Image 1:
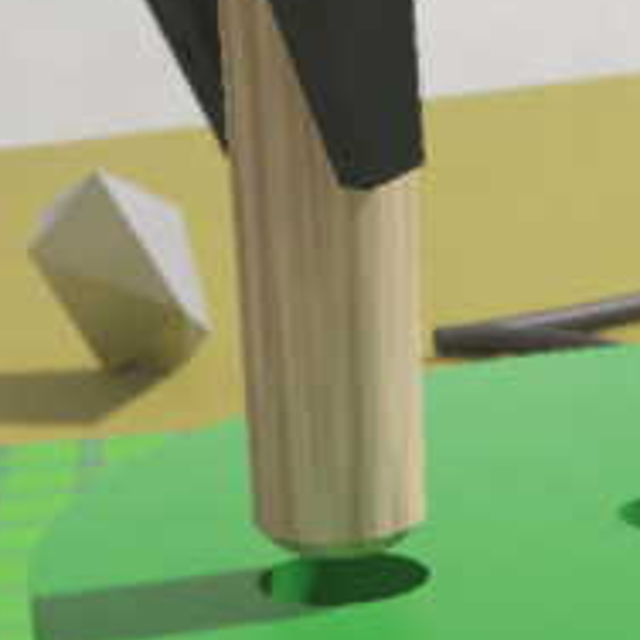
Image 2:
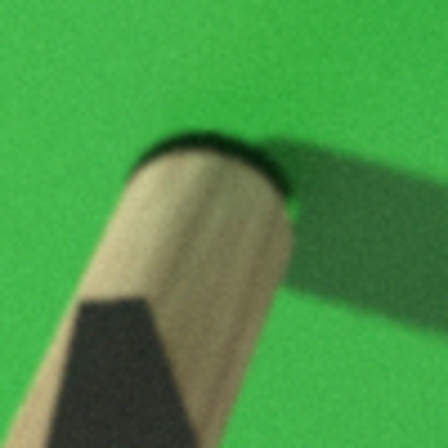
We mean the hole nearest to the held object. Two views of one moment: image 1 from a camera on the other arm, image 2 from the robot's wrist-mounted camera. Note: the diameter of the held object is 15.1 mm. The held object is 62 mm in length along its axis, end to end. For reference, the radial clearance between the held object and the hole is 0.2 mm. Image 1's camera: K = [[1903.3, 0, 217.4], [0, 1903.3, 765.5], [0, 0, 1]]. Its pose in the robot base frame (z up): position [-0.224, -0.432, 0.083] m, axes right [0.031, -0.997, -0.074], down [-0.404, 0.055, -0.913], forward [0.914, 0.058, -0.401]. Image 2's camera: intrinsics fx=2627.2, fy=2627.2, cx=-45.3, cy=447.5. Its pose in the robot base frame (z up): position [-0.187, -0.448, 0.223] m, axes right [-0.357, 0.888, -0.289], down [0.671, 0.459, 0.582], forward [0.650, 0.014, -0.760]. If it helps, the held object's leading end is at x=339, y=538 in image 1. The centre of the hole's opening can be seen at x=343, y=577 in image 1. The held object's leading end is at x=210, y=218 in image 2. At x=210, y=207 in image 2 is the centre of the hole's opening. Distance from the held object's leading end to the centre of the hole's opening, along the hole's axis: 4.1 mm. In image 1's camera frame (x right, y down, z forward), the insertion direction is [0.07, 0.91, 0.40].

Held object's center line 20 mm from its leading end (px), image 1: x=328, y=310
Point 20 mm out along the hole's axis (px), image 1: x=331, y=354
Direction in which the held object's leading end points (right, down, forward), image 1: [0.07, 0.91, 0.40]
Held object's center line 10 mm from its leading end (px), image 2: x=183, y=280
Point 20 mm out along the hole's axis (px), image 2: x=158, y=332
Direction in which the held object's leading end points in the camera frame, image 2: [0.29, -0.58, 0.76]
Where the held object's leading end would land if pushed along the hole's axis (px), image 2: x=220, y=194
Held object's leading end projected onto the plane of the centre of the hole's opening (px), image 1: x=341, y=582
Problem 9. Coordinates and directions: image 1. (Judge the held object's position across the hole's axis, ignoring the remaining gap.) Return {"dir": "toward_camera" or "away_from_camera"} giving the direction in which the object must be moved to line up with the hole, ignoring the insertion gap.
{"dir": "away_from_camera"}
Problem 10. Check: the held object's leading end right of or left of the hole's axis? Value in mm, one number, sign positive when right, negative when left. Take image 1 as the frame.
0
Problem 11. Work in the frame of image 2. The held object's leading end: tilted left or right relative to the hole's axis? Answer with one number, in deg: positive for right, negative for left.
0
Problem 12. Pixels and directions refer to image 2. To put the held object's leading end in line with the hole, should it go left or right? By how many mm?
0 mm
